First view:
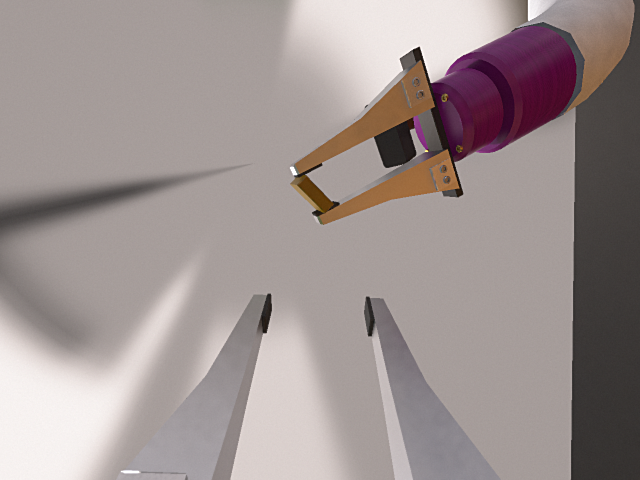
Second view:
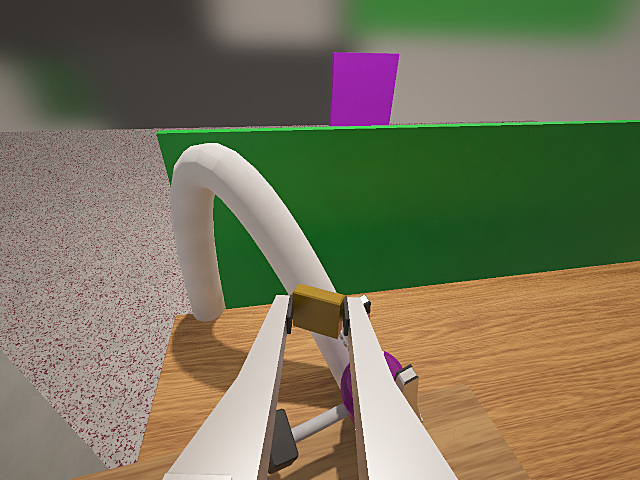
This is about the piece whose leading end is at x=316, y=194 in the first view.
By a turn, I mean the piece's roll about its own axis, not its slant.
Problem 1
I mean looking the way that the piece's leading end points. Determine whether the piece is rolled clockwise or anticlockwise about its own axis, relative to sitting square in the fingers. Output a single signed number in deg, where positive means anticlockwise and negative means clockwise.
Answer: -19.6
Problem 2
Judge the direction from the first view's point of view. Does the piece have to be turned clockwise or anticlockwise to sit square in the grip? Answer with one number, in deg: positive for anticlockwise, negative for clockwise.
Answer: -19.6
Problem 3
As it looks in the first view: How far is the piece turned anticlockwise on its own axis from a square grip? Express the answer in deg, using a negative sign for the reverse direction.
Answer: 19.6
